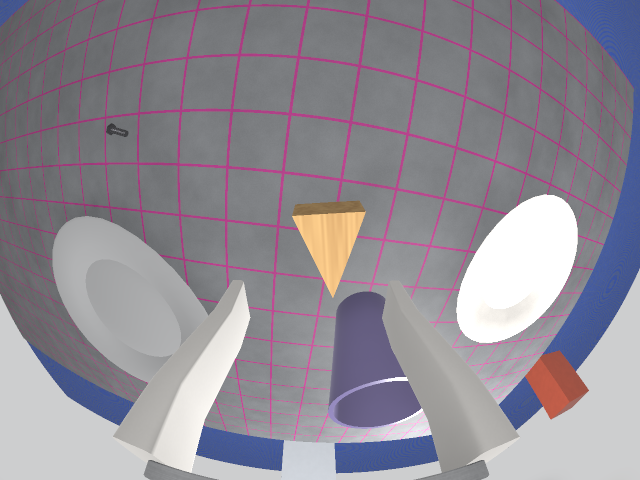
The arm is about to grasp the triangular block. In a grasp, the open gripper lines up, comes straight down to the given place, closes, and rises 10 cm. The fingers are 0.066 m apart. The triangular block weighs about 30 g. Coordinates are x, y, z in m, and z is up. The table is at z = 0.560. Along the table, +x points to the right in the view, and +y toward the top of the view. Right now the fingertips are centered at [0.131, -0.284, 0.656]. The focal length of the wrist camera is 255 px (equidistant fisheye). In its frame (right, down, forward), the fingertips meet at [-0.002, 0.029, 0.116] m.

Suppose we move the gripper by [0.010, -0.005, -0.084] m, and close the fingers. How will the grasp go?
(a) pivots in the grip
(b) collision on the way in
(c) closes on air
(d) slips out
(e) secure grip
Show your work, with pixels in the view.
Open fingertips: [286, 238] and [371, 238]
Their height above the table: 0.012 m
Way in: clear.
The fingers overlap it by 0.016 m from their tips.
Width at the pads: 0.039 m
Once gripped, the pads press on it about 20° from head-on.
Weight: about 30 g
Center of mass: [329, 237], 0.002 m horizontally from the middle of where it's gripped
The pads can hold that.
Answer: e

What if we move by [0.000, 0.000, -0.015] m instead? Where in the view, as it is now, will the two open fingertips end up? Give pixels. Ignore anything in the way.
[253, 283] and [378, 284]

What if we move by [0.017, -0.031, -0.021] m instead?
[290, 320] and [397, 318]
